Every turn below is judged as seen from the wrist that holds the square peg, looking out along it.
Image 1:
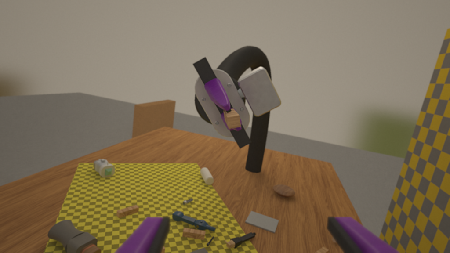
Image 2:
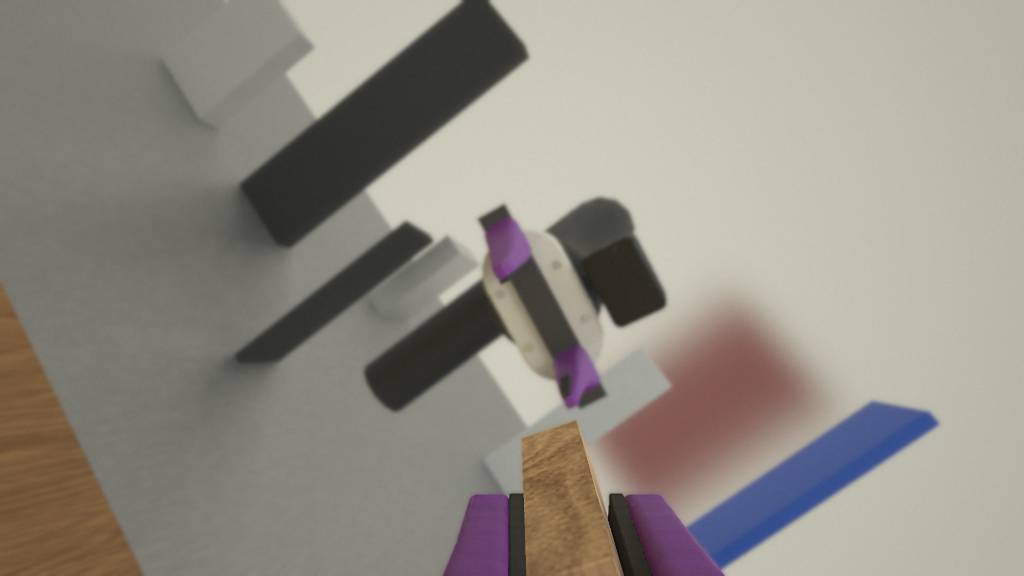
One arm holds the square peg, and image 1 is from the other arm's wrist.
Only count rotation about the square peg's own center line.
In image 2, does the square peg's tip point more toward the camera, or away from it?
away
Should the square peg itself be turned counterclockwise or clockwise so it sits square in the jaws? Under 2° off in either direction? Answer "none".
clockwise
